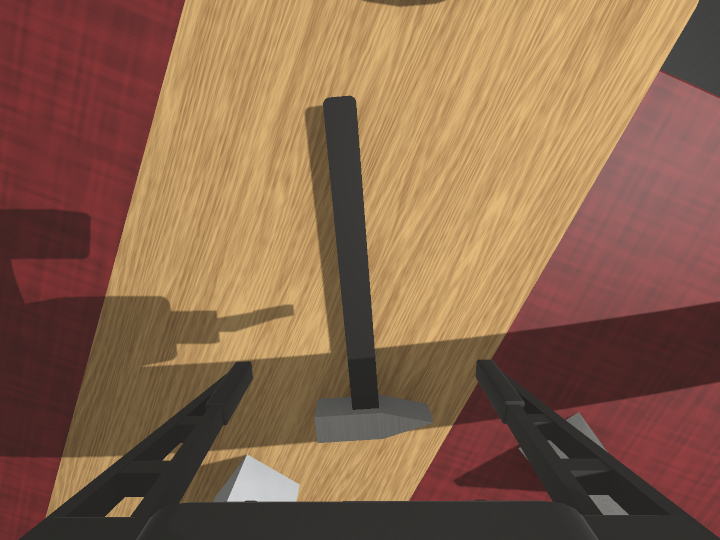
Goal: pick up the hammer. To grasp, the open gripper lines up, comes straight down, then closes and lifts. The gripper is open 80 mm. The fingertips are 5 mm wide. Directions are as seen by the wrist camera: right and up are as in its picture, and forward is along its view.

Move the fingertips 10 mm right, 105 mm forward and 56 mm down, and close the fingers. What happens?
The fingers miss it, and close on air.
